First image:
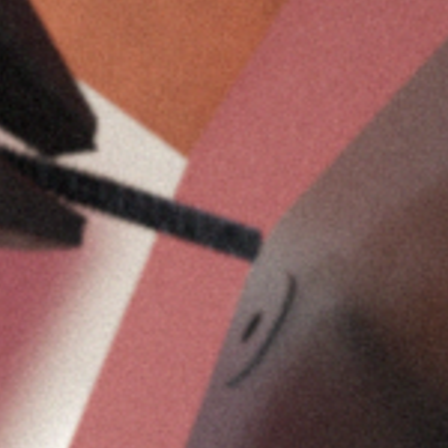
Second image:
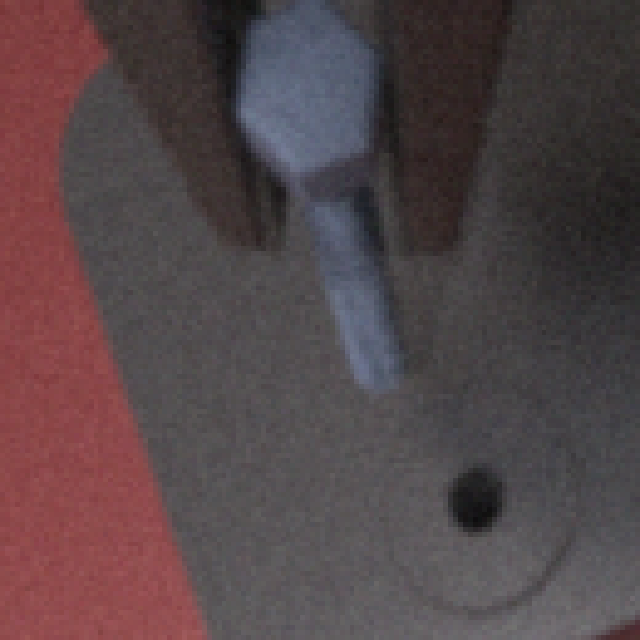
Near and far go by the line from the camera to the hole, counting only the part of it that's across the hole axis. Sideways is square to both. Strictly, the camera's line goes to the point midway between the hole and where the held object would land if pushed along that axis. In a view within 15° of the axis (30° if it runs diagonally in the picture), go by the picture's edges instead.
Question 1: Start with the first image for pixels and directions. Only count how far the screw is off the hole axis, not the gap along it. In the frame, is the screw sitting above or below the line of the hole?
Above
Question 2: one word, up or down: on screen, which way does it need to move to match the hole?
down
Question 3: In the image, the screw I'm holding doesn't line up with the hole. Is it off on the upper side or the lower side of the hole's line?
upper
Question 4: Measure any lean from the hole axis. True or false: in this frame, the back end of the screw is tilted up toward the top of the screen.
False
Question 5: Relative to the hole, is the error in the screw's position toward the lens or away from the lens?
Toward the lens
